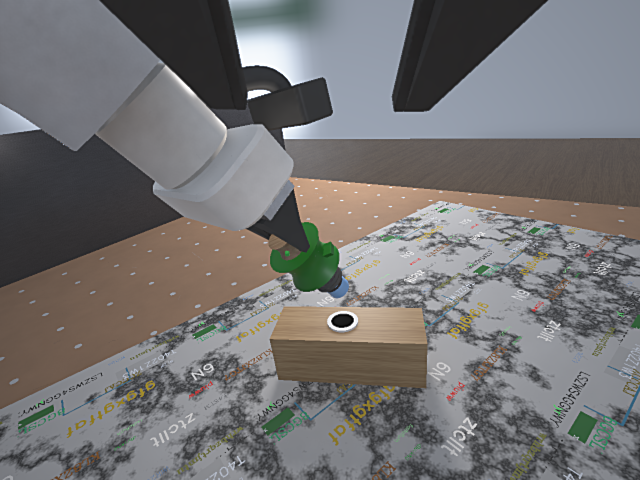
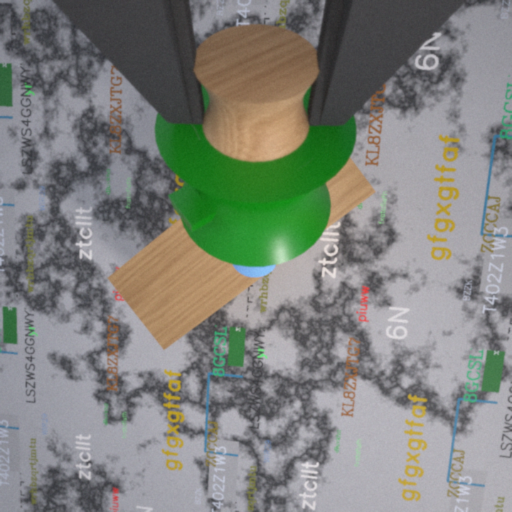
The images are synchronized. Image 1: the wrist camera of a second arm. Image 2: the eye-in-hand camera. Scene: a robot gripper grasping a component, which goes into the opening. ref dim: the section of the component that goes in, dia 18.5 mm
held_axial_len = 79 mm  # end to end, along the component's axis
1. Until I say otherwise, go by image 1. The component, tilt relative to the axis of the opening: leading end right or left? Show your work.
Leading end at [340, 289]
50 mm back along its center line: [305, 257]
If it were straight, that would be at [334, 235]
The difference has a component of 30.6 px left
At about 1.29 px/mm, that's 30.6 / 1.29 = 23.7 mm
Its tail end leans asin(23.7 / 50) = 28° that way, so its leading end points right
Answer: Right

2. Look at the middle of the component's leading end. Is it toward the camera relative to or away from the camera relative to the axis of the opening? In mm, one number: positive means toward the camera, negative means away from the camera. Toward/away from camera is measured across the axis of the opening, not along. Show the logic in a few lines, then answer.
Leading end at [340, 289], opening at [342, 320]
Gap along the axis ≈ 24.4 mm
Pushed straight in, it lands at [342, 312]
Its miss has a component of 7.9 px away from the camera
Scale that way ≈ 0.72 px/mm
Offset = 7.9 / 0.72 = 11.0 mm
Answer: -11.0

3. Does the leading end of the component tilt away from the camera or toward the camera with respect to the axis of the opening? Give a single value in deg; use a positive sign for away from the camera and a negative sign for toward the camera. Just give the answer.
21
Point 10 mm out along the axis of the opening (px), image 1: [341, 310]
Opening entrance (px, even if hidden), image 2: [242, 233]
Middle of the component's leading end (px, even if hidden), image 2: [254, 256]
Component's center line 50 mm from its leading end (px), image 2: [255, 167]
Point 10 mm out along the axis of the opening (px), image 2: [239, 234]
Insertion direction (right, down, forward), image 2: [0.10, -0.11, 0.99]
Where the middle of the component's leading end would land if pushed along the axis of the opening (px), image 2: [259, 250]

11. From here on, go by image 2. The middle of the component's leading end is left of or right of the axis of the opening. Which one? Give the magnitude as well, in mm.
Right, 7.8 mm

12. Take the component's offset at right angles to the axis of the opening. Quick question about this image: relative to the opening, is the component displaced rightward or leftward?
It's displaced rightward.
